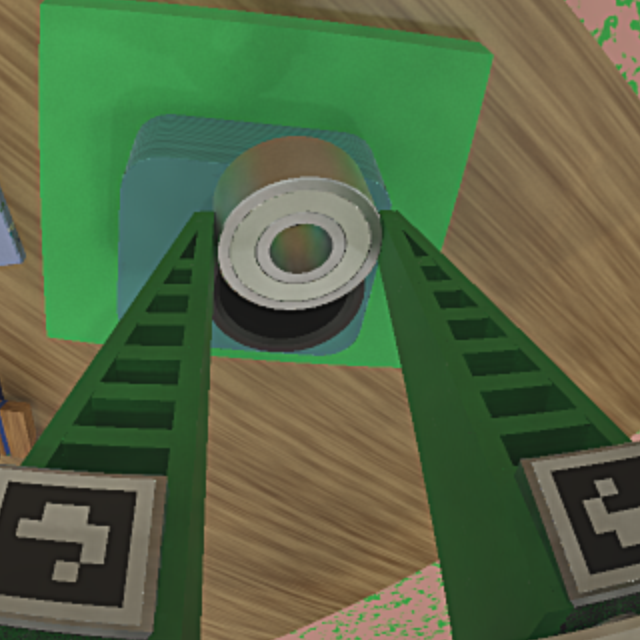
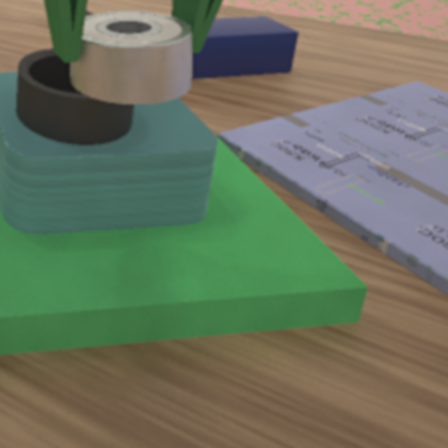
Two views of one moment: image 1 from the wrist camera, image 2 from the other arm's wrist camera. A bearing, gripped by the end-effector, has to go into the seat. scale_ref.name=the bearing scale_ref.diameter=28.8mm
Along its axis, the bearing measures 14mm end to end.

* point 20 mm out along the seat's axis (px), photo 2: (81, 8)
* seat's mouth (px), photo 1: (284, 292)
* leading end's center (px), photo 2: (129, 79)
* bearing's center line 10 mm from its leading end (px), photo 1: (298, 236)
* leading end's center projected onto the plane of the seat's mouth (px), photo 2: (125, 118)
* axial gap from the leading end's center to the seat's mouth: 10.9 mm
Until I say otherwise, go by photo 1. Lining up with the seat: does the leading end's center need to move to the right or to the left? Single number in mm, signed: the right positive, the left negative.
-2.9
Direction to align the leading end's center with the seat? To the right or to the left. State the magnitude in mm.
left, 2.9 mm
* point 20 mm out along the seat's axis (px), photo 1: (289, 353)
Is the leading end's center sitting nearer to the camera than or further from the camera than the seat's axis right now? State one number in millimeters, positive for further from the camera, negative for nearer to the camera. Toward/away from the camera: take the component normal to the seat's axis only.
-29.1
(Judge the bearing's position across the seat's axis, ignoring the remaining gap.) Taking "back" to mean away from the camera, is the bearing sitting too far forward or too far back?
too far forward
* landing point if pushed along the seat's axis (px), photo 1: (286, 176)
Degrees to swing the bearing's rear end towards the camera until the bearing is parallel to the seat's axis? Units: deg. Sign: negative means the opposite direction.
+5.2
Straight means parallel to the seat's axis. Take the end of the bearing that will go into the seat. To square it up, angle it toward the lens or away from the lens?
Away from the lens
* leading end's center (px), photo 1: (290, 203)
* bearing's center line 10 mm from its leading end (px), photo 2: (128, 41)
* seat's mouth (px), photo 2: (76, 70)
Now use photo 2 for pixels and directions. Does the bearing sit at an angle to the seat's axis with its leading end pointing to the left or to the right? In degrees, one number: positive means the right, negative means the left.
+6.3
